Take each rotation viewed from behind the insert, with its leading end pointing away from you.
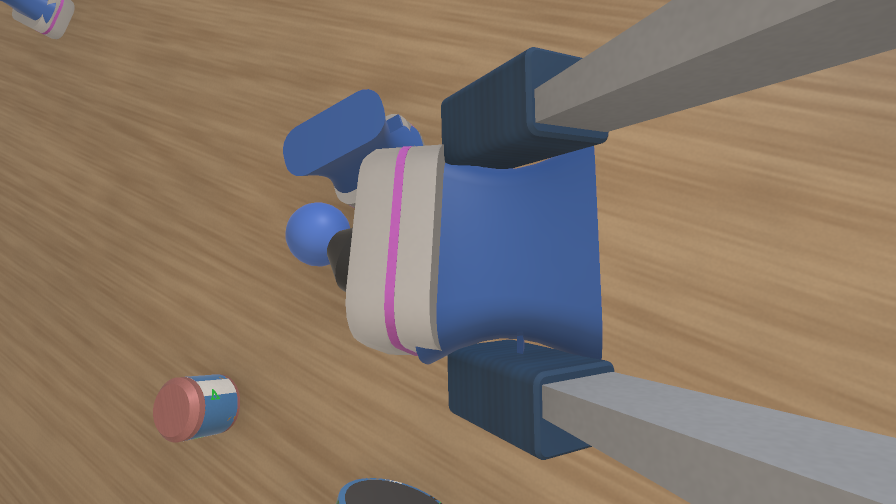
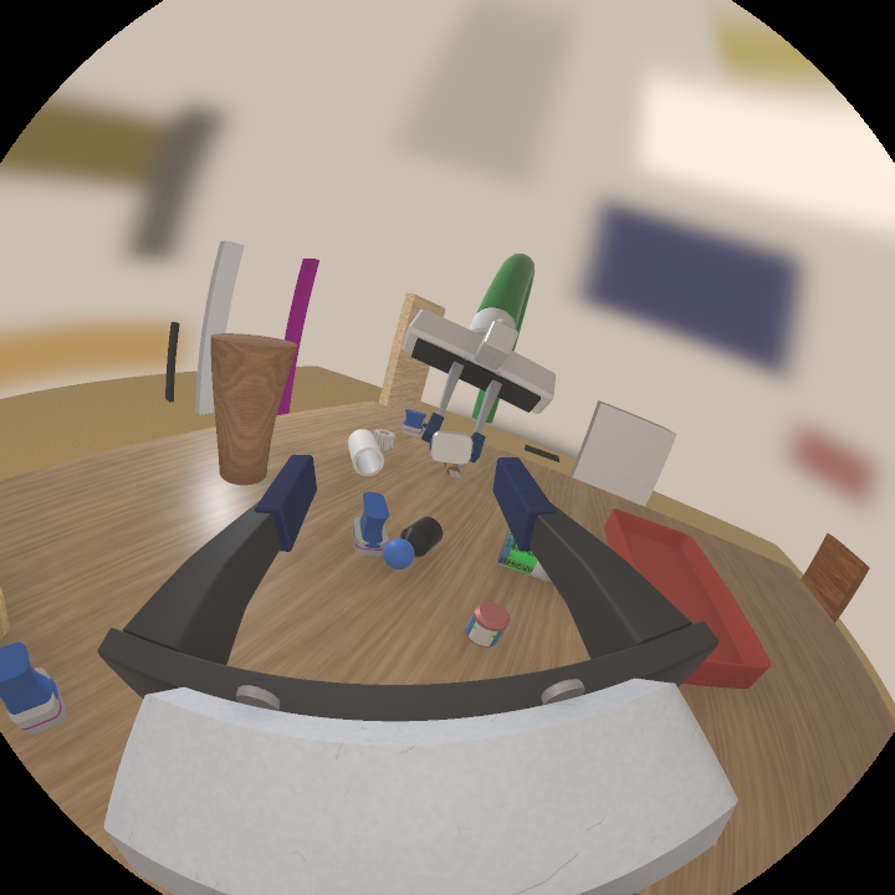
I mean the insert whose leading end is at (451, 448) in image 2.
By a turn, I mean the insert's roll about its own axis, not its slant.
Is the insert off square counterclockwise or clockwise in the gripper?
clockwise

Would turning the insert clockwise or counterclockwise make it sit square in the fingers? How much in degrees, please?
18° counterclockwise

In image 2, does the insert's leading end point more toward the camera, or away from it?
toward
